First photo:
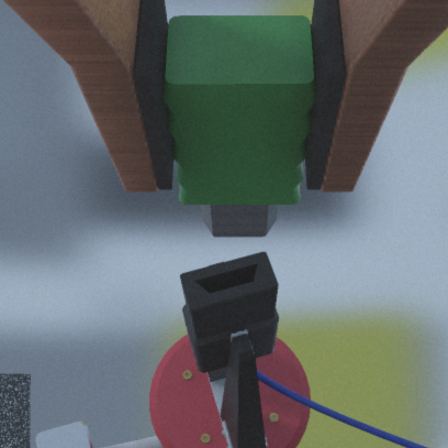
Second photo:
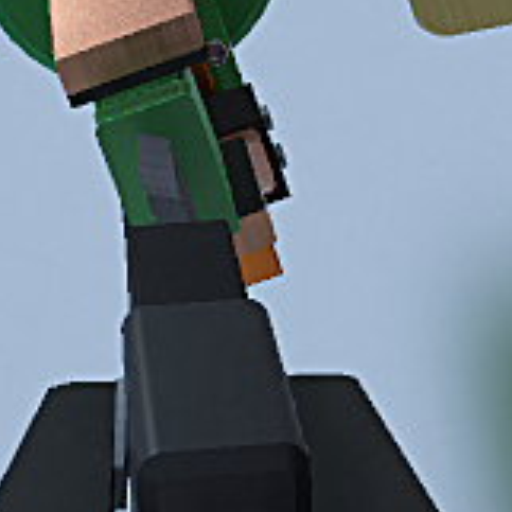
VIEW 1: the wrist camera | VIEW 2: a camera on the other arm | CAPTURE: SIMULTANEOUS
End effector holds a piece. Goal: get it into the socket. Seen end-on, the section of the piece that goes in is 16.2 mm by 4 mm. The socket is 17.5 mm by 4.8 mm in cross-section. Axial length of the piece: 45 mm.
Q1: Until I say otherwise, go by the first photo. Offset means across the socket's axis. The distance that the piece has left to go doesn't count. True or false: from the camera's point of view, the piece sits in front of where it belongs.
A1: True

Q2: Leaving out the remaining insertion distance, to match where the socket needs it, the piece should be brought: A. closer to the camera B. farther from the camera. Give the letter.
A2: B

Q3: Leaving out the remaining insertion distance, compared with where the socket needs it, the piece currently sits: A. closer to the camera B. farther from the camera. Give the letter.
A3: A

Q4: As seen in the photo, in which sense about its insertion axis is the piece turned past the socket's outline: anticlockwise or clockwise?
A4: clockwise

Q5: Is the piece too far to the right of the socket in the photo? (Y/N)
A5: Y
